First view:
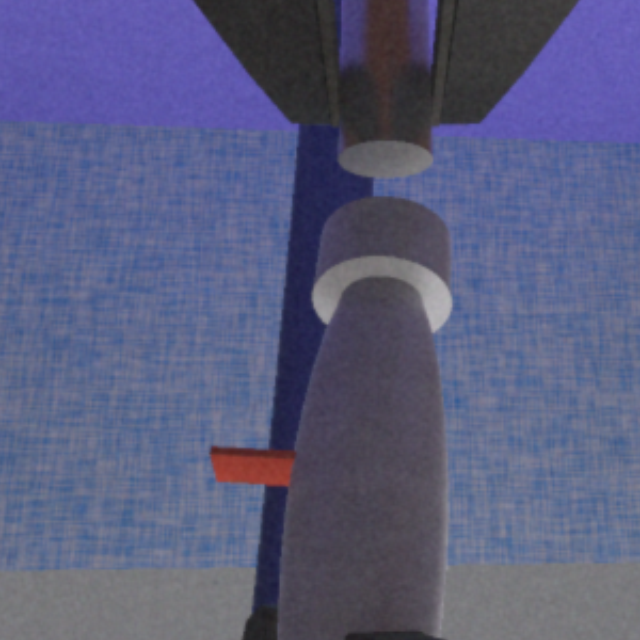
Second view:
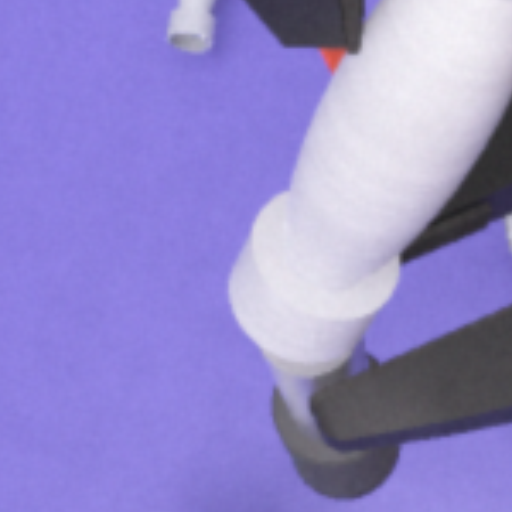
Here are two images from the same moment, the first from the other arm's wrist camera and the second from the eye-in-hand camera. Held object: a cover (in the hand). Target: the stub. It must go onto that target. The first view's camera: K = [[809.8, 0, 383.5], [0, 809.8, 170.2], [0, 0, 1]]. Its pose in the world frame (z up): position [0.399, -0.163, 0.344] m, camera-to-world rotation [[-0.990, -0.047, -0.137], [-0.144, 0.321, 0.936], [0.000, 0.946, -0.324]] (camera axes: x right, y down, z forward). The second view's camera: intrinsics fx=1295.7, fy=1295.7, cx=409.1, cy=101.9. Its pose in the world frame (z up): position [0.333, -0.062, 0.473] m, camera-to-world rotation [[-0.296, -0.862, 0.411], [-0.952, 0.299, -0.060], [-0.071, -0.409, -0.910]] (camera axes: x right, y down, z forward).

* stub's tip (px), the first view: x=385, y=160
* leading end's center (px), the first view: x=386, y=241
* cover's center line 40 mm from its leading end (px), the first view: x=366, y=520
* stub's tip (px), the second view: x=308, y=324
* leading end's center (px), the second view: x=300, y=297
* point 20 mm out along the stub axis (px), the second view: x=293, y=278
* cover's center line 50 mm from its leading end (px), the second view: x=448, y=42
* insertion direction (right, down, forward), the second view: [0.02, 0.43, 0.90]
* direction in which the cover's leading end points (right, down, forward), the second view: [-0.35, 0.60, 0.72]
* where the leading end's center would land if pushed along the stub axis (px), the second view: x=309, y=325
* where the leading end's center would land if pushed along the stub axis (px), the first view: x=386, y=160

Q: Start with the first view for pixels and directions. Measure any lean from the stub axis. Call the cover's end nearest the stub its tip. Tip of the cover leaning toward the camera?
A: No

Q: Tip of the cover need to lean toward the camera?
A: Yes

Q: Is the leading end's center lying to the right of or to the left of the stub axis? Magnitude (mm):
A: 0 mm

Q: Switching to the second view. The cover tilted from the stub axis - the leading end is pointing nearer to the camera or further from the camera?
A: nearer

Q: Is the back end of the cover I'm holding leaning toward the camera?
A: No.

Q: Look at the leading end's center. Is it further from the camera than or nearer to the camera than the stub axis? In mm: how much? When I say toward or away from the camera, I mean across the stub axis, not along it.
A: 0 mm
